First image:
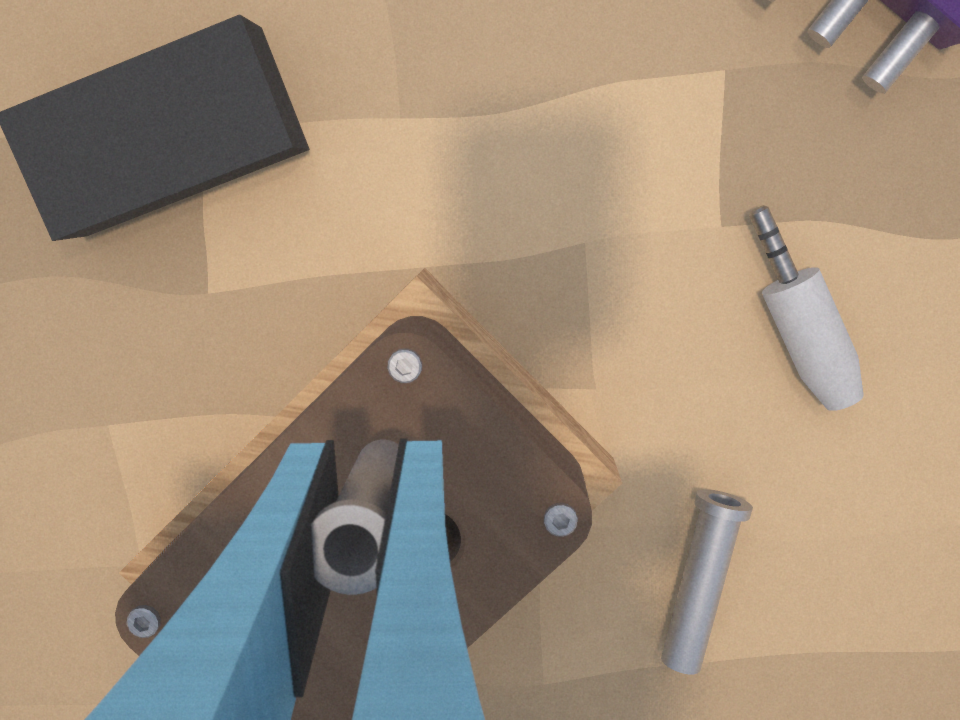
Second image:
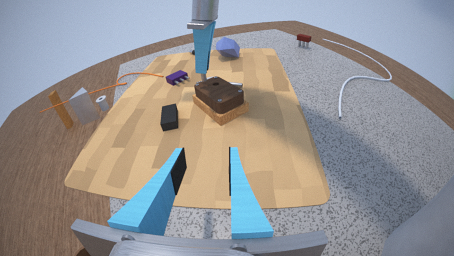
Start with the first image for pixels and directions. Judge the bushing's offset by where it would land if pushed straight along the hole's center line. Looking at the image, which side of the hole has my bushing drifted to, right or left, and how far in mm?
Left, 10 mm
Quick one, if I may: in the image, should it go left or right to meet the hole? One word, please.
right
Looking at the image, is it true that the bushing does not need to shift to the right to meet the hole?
No
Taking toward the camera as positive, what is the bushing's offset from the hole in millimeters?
13 mm
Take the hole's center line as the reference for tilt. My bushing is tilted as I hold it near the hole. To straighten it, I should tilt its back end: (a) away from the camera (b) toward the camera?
a
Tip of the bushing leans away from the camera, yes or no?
Yes
